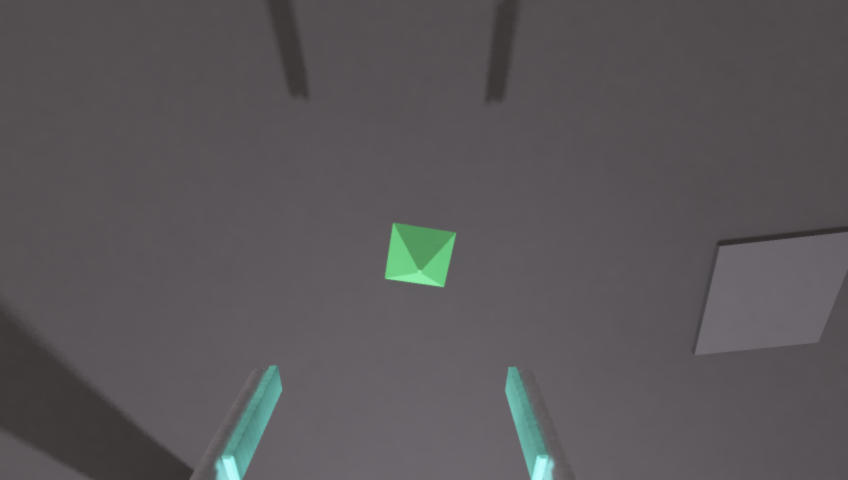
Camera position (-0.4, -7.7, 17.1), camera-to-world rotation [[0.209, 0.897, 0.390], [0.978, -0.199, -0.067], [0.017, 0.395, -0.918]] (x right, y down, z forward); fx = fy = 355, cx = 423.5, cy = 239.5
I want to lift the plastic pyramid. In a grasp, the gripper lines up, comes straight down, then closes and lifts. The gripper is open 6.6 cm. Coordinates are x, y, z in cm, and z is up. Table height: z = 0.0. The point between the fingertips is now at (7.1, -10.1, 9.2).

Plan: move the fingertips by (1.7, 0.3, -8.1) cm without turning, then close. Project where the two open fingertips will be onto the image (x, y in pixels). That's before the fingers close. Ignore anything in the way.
(353, 283) and (480, 285)

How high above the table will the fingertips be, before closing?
1.1 cm

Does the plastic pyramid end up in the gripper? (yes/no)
no

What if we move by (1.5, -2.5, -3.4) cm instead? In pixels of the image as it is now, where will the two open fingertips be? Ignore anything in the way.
(265, 352) and (430, 353)

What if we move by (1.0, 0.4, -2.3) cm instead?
(322, 347) and (505, 348)

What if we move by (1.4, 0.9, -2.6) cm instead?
(341, 347) and (518, 348)

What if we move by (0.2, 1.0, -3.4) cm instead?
(339, 309) and (512, 311)

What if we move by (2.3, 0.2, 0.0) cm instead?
(314, 430) and (522, 430)

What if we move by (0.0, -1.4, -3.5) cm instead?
(279, 314) and (450, 315)
